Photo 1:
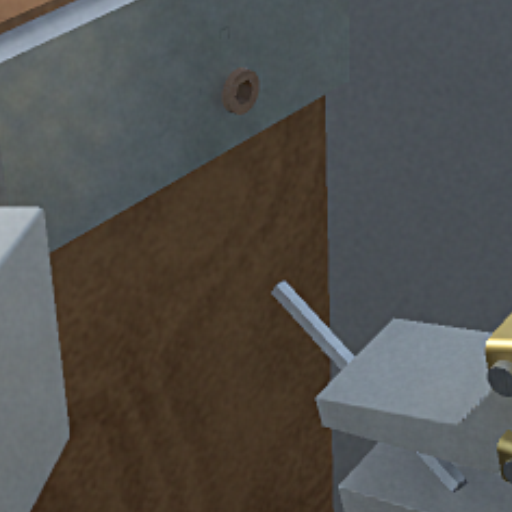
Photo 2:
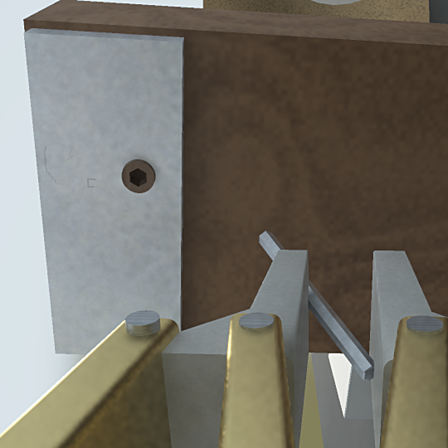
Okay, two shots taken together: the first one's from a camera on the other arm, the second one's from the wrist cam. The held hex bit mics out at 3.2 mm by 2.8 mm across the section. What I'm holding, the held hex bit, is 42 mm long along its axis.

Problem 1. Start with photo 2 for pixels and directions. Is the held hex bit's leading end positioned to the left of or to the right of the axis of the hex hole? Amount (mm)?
27 mm right
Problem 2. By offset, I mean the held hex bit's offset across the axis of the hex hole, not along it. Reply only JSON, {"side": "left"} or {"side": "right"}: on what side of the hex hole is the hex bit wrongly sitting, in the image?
{"side": "right"}
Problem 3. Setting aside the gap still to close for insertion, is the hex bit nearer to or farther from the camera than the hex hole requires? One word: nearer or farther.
farther
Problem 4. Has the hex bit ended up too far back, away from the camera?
Yes
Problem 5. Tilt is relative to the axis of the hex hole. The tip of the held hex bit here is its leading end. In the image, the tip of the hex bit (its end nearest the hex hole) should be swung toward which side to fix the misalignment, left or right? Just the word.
right
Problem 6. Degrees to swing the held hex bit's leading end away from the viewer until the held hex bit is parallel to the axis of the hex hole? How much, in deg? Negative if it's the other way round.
+7
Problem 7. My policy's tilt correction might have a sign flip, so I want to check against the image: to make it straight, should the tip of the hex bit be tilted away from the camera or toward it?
The tip should be tilted away from the camera.
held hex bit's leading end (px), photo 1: (278, 287)
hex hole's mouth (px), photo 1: (244, 92)
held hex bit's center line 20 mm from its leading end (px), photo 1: (362, 379)
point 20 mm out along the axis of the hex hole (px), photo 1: (349, 130)
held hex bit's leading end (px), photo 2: (265, 237)
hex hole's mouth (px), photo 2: (138, 177)
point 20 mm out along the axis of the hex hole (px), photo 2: (126, 213)
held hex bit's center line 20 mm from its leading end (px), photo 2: (309, 294)
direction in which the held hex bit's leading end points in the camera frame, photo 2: [-0.39, -0.60, 0.70]
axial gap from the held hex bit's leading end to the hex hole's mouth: 12 mm
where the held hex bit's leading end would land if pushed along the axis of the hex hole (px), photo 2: (262, 215)
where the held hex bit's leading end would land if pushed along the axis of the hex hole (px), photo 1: (222, 262)
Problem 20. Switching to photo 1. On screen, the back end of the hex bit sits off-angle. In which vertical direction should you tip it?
Up
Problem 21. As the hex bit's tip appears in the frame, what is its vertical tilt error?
Tip tilted up
